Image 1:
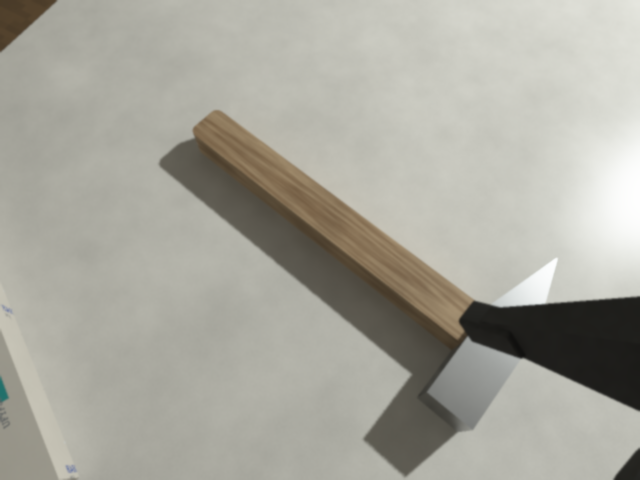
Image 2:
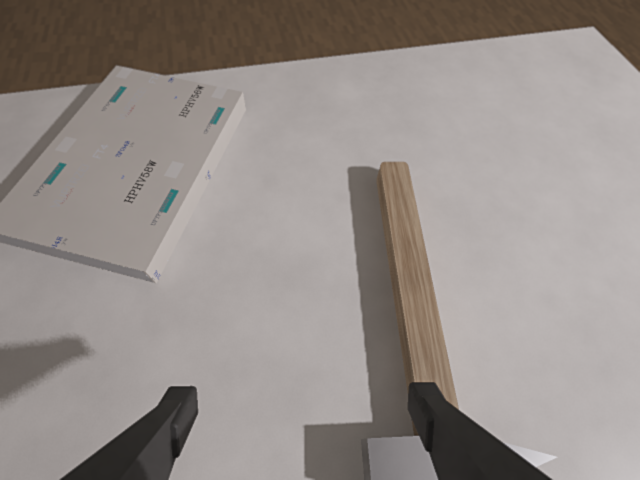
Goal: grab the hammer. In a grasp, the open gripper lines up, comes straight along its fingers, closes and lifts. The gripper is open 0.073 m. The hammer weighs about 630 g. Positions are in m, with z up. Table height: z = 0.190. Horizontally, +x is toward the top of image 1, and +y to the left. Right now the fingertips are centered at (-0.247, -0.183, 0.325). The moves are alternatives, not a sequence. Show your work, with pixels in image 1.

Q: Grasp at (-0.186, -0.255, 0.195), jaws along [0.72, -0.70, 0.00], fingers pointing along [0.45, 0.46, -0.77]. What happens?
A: Open fingertips: (437, 369) and (510, 283)
Their height above the table: 0.005 m
Way in: a finger hits the hammer at (484, 400).
Answer: A finger hits the hammer on the way in.

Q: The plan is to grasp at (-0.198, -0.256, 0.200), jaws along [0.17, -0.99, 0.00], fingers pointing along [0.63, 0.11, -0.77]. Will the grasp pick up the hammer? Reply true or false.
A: Open fingertips: (422, 355) and (542, 334)
Their height above the table: 0.010 m
Way in: a finger hits the hammer at (427, 393).
Answer: false
